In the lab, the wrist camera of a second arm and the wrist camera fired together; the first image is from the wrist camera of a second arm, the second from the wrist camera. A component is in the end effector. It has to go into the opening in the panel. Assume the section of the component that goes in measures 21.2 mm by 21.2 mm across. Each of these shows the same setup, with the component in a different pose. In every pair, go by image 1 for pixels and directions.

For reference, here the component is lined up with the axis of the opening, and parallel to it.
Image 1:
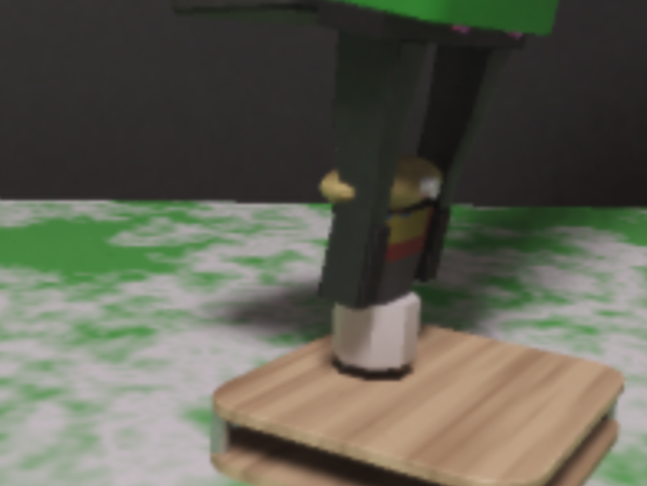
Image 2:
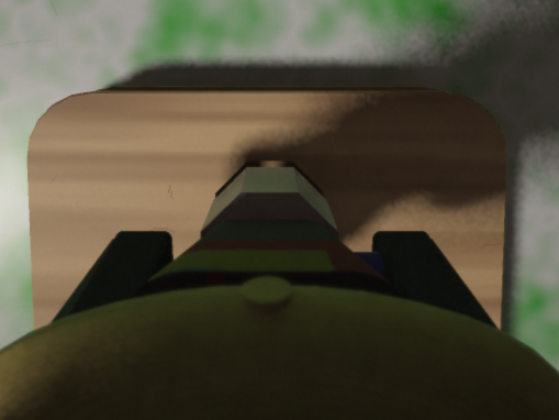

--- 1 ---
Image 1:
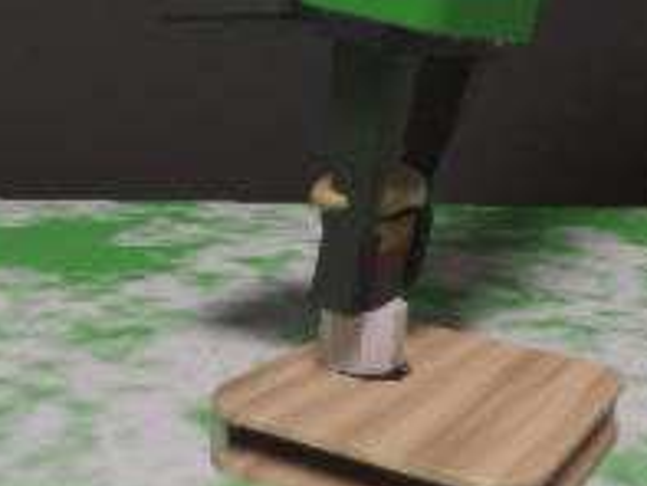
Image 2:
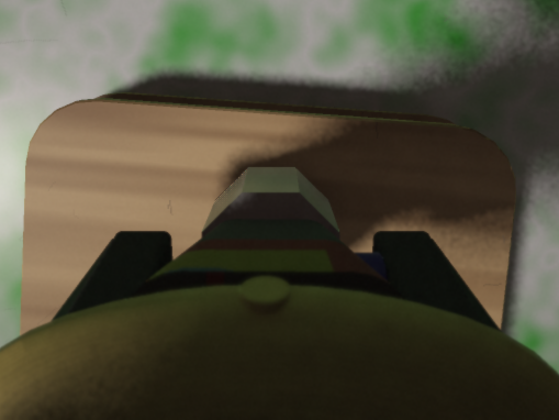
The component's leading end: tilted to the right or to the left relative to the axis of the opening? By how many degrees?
0°

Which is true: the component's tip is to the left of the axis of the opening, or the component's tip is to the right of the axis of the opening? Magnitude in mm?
3.3 mm left

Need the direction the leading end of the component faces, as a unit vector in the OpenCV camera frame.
[-0.06, 0.98, 0.17]

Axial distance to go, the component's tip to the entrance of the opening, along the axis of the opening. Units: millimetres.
0.7 mm
